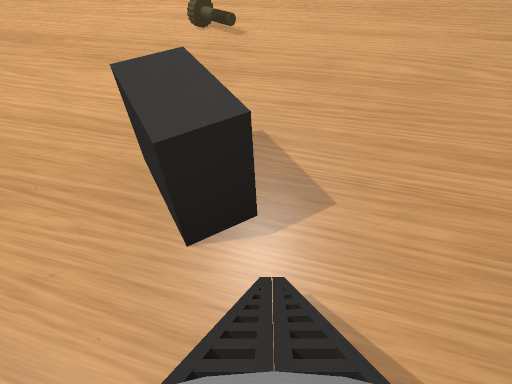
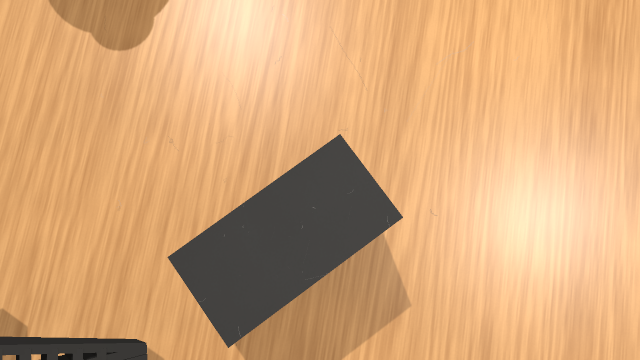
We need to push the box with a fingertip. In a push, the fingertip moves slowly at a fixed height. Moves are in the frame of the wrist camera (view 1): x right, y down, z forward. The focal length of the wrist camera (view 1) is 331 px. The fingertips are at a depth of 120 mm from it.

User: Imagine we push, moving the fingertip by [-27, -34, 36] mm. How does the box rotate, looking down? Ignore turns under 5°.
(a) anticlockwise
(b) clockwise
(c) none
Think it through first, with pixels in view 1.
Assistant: The push goes from [272, 299] to [210, 201].
In view 1, it goes mostly up.
The center of mass is at [184, 141]. Projected to the push's height, it's at [192, 172].
The push's line passes through the center of mass.
Pushing up, through the center of mass, slides it with almost no turn.
Answer: c
